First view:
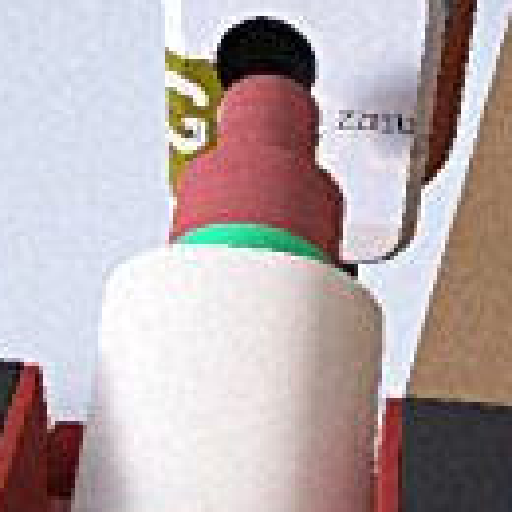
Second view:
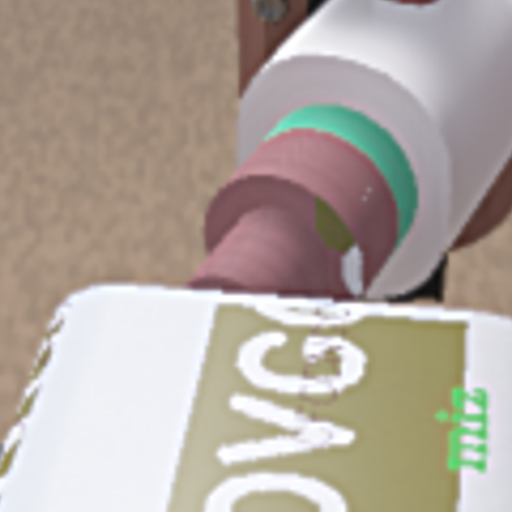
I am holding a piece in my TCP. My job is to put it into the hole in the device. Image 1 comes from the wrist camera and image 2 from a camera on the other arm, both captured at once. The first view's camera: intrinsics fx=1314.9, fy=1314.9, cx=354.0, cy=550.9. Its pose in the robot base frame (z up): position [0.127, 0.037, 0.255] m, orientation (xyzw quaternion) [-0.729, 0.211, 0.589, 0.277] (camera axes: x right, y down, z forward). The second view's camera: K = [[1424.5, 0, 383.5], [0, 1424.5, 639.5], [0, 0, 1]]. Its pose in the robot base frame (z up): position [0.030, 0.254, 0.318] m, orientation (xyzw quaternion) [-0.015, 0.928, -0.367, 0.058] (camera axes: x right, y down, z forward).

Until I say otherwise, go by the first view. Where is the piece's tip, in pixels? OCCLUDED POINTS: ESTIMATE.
x=271, y=108

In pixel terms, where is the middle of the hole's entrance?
x=266, y=66

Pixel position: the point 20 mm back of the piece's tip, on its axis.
x=251, y=280

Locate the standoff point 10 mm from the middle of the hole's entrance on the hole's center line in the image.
x=256, y=117

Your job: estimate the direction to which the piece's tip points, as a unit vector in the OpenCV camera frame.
[0.07, -0.92, 0.39]

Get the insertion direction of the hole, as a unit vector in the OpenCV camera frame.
[0.05, -0.75, 0.66]

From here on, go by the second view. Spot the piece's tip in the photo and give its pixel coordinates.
x=228, y=323

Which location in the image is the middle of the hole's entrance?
x=229, y=391

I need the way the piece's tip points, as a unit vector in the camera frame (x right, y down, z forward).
[-0.38, 0.69, -0.62]

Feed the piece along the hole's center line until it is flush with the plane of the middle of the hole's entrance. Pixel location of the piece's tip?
x=209, y=405

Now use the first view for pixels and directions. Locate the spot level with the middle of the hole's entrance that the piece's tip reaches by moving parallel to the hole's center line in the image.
x=281, y=52

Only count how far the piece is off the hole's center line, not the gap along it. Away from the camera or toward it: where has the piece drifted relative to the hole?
Toward it

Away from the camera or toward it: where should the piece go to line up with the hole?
Away from it

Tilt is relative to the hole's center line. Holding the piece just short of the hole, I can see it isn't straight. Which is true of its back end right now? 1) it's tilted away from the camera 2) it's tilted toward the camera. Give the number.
1

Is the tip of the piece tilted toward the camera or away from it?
toward
